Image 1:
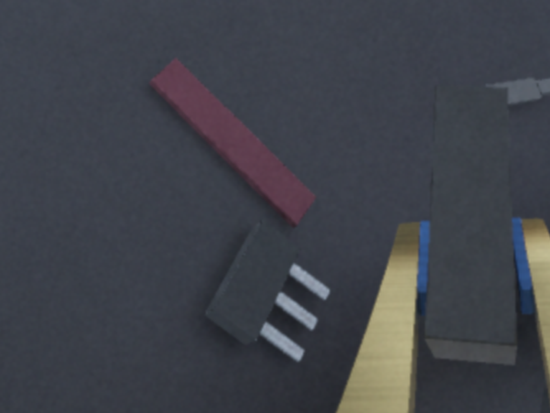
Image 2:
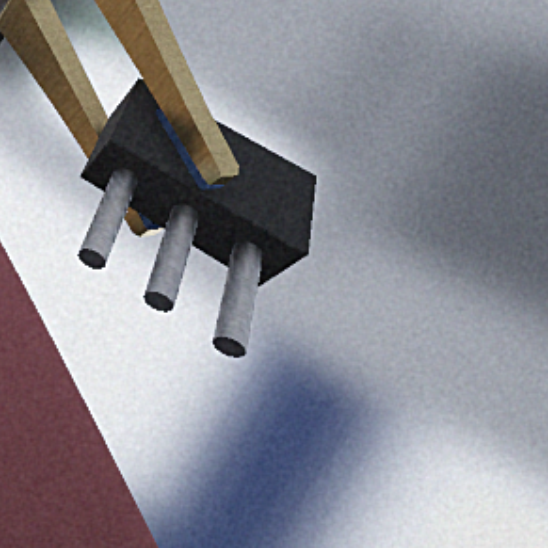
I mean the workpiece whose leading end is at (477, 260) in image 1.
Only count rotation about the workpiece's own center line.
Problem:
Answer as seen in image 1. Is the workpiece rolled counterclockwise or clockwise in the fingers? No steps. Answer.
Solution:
clockwise
